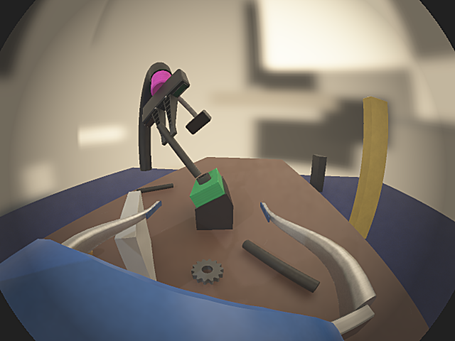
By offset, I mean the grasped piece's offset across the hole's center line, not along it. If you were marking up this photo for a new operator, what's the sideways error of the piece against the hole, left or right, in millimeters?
Left, 5.7 mm

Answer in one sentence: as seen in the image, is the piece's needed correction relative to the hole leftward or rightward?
Its needed correction is rightward.

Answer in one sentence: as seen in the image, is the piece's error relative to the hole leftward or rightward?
Its error is leftward.

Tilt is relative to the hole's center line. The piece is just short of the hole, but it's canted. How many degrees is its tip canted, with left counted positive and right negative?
-9.2°
